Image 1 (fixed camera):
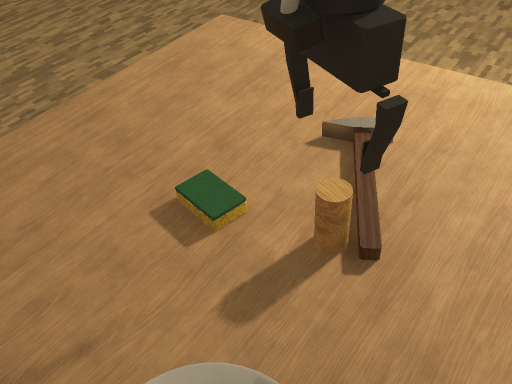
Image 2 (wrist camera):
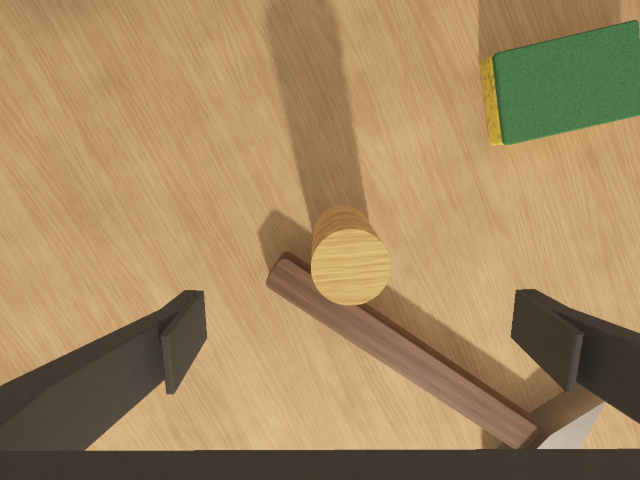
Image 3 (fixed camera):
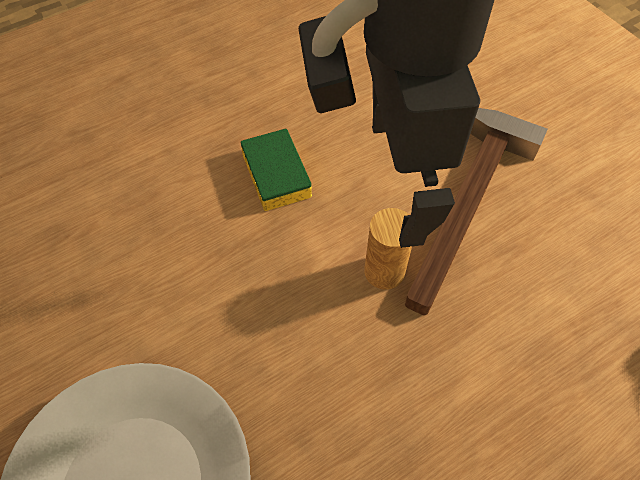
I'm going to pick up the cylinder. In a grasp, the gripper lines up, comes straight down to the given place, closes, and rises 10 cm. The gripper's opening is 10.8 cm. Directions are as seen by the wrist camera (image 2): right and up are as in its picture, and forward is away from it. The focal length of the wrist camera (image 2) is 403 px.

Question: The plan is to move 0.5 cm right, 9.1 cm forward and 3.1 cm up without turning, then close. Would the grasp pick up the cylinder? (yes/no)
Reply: yes

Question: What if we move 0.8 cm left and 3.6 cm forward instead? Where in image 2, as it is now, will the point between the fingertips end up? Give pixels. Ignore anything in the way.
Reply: [333, 298]

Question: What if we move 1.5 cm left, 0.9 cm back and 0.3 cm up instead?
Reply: [317, 311]

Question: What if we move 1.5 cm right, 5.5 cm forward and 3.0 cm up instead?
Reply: [379, 231]
